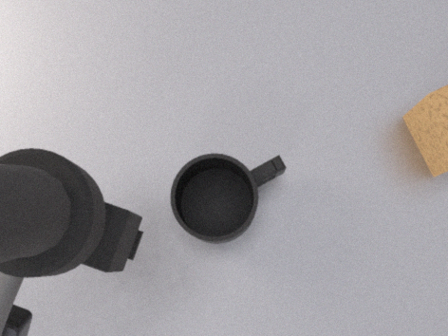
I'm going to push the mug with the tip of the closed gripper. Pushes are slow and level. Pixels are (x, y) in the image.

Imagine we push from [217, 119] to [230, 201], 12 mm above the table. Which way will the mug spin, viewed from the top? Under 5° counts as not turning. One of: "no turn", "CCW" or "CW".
CW
